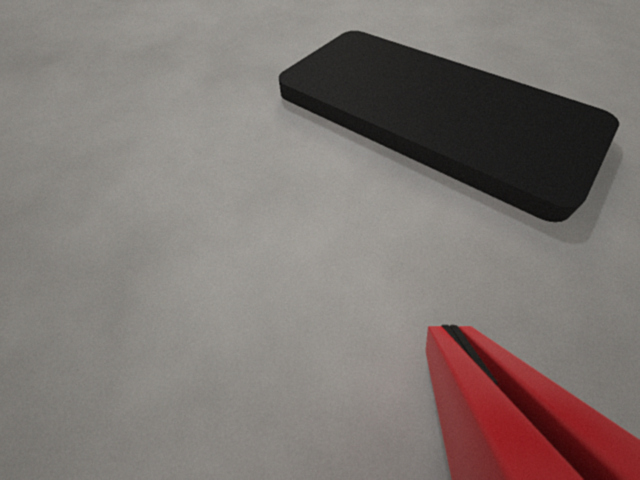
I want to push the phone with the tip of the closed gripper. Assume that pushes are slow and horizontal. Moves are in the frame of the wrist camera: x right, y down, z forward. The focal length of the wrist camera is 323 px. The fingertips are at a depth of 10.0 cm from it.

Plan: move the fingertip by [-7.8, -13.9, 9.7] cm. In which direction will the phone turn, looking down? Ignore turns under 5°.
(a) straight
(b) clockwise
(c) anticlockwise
a
